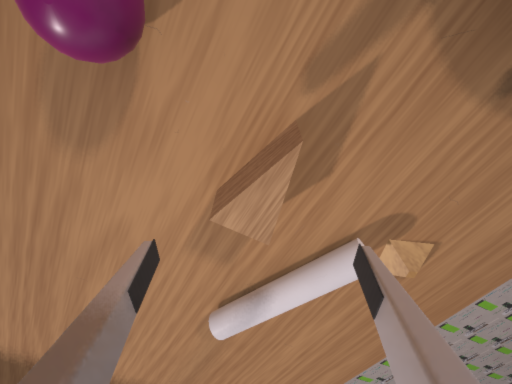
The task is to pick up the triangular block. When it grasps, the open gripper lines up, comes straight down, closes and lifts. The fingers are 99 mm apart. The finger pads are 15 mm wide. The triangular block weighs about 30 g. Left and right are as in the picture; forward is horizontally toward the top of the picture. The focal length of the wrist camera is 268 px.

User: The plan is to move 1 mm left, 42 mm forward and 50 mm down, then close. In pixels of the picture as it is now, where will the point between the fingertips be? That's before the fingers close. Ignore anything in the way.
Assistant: [256, 135]

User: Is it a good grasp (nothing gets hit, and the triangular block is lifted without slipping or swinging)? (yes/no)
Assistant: yes

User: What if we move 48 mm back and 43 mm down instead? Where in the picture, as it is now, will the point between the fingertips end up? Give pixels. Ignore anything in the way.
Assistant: [257, 257]

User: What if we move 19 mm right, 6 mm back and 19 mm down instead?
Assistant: [289, 235]
